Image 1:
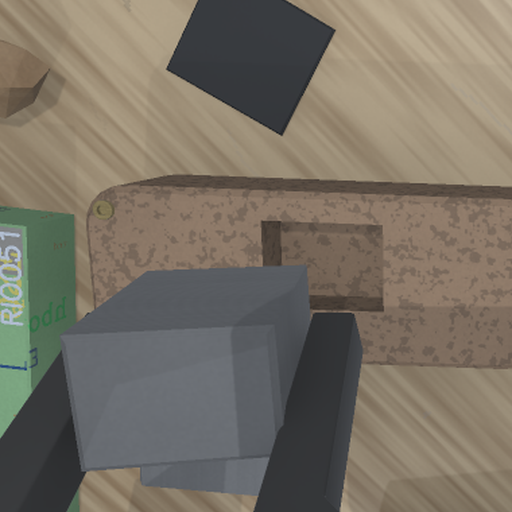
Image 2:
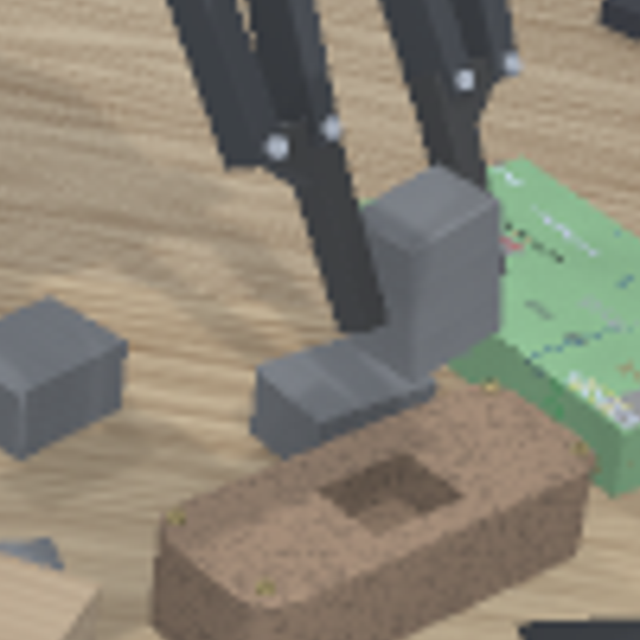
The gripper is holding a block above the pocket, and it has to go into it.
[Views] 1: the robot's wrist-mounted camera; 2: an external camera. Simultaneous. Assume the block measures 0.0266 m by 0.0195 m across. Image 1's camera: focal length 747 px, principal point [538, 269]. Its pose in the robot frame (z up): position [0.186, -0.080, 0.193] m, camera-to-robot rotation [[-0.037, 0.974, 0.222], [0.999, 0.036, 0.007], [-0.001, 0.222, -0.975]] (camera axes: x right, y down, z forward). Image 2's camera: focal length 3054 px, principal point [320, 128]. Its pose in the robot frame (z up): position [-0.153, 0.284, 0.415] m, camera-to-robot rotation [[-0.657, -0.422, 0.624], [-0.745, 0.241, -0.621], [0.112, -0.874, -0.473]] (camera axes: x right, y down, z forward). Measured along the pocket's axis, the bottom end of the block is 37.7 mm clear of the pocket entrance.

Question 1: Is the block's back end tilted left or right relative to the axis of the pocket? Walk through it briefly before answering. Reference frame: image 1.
Leading end at [234, 318]
30 mm back along its center line: [188, 383]
If it were straight, that would be at [150, 379]
The difference has a component of 36.3 px right
At about 7.06 px/mm, that's 36.3 / 7.06 = 5.1 mm
Its back end leans asin(5.1 / 30) = 10° that way, so its leading end points left
Final answer: Right
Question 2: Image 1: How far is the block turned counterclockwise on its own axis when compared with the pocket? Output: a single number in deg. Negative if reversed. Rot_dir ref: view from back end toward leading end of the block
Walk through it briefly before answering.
Across its leading end, its midline runs from [161, 322] to [305, 315]
Matched to the pocket, that would run from [161, 319] to [305, 317]
So it's rolled about 2° counterclockwise
Final answer: 2
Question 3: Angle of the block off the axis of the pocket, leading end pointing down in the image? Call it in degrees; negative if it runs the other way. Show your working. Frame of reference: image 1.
Leading end at [234, 318]
30 mm back along its center line: [188, 383]
If it were straight, that would be at [150, 379]
The difference has a component of 4.5 px down in the image
At about 6.7 px/mm, that's 4.5 / 6.7 = 0.7 mm
Its back end leans asin(0.7 / 30) = 1° that way, so its leading end points up in the image
Final answer: -1
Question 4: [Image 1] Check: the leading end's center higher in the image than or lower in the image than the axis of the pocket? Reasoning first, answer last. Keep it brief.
Leading end at [234, 318], pocket at [323, 266]
Gap along the axis ≈ 37.7 mm
Pushed straight in, it lands at [300, 271]
Its miss has a component of 4.8 px down in the image
Scale that way ≈ 4.26 px/mm
Offset = 4.8 / 4.26 = 1.1 mm
Final answer: Lower
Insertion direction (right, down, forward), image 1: [0.00, -0.22, 0.97]
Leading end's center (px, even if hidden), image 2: [425, 340]
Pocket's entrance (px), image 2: [390, 493]
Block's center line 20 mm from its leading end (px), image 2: [425, 266]
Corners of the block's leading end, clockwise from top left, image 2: [356, 347], [437, 298], [494, 332], [414, 383]
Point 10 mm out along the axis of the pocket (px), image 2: [396, 455]
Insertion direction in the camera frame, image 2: [-0.11, 0.87, 0.47]
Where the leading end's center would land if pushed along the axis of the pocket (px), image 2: [404, 482]
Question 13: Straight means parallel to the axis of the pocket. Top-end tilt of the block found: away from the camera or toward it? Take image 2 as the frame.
The top end is tilted 7° toward the camera.
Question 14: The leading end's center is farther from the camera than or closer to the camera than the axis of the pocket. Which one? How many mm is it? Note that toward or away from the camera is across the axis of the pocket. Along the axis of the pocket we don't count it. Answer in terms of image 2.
4.8 mm farther
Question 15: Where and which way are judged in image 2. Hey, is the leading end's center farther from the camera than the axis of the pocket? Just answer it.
Yes
